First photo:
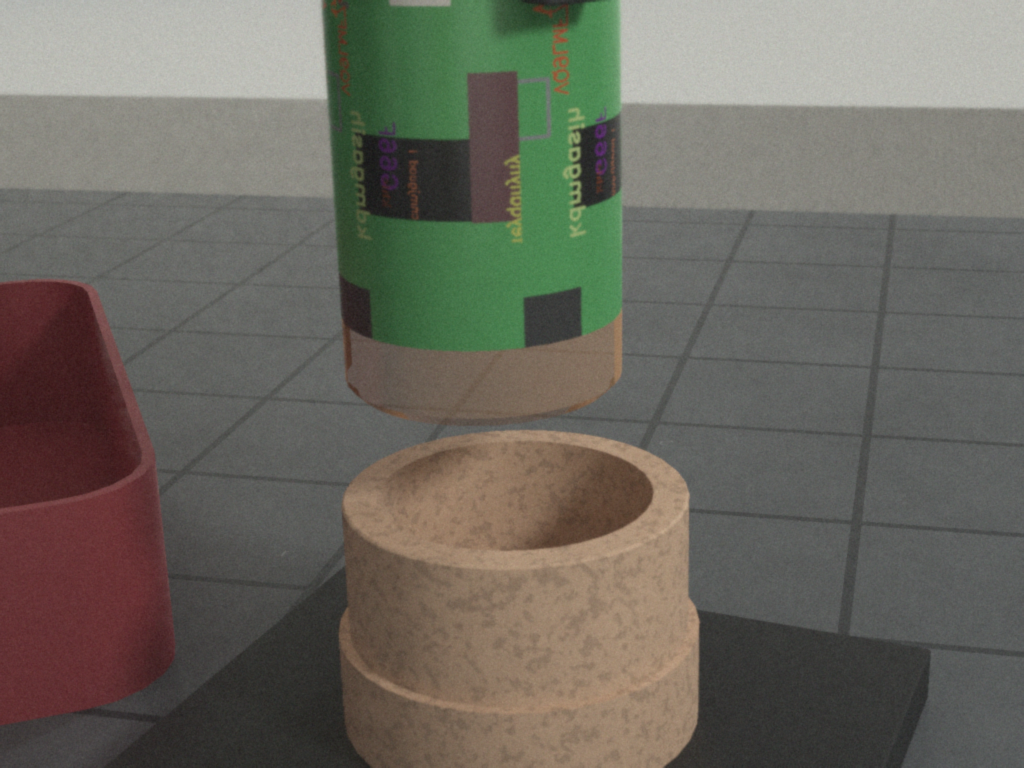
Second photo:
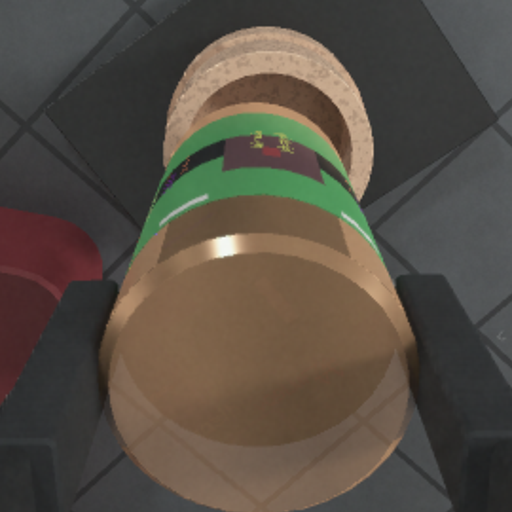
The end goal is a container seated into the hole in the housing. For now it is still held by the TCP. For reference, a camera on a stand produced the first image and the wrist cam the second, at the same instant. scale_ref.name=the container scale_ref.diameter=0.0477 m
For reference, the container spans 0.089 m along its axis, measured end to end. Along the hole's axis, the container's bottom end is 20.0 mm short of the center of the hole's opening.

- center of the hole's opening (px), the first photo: x=515, y=491
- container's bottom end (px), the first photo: x=484, y=381
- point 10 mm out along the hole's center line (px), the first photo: x=513, y=438
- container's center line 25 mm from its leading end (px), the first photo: x=479, y=240
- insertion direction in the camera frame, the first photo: [0.03, 0.94, 0.33]
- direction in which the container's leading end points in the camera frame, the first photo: [0.03, 0.94, 0.33]
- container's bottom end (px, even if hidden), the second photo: x=254, y=189
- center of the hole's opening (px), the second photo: x=268, y=156
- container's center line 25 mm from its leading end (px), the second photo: x=255, y=224
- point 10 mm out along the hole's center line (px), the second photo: x=269, y=166
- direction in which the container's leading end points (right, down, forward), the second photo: [0.00, -0.28, 0.96]
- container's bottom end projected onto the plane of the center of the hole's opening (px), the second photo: x=254, y=166
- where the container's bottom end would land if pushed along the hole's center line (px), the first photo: x=487, y=487

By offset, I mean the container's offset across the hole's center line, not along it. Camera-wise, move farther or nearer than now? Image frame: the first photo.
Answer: Nearer

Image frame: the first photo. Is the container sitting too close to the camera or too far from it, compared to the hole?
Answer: Too far

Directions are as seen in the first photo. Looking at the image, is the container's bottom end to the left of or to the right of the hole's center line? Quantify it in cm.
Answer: left, 0.5 cm

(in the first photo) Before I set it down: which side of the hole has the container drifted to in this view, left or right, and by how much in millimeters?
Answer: Left, 5 millimeters

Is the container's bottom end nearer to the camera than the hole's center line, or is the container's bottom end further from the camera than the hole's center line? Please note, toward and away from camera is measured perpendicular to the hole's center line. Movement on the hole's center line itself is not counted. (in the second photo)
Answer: further
